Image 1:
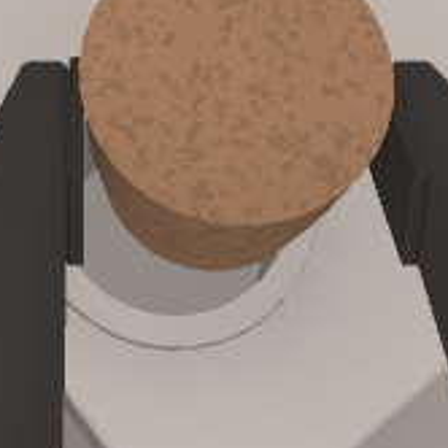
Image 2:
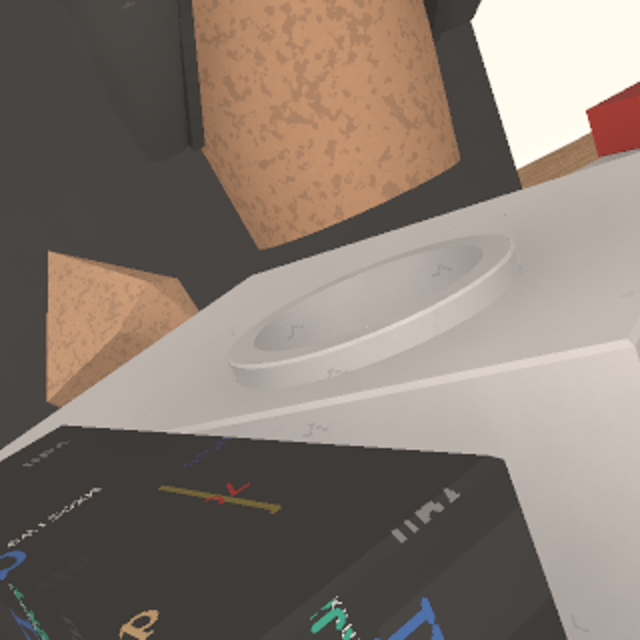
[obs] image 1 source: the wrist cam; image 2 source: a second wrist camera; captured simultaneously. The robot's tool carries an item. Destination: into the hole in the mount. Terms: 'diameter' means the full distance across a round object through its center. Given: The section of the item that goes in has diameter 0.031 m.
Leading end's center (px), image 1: [210, 162]
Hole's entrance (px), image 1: [172, 196]
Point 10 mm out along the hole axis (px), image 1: [177, 176]
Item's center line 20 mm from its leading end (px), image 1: [226, 106]
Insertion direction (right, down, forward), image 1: [0.00, 0.40, 0.92]
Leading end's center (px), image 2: [356, 203]
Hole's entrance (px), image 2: [364, 296]
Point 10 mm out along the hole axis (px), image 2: [336, 222]
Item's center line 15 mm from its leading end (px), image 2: [310, 87]
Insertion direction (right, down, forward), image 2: [0.39, 0.85, 0.35]
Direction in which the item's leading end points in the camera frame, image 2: [0.40, 0.86, 0.31]
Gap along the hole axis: 1.08 cm
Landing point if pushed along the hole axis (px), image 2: [386, 282]
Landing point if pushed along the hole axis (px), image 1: [203, 184]

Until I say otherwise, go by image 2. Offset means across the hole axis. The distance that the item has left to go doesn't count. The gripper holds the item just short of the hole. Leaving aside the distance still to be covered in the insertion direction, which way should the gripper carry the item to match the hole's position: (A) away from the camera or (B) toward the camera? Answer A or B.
B

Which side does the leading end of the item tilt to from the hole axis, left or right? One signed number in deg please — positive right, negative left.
1

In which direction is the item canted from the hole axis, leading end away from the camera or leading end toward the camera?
Toward
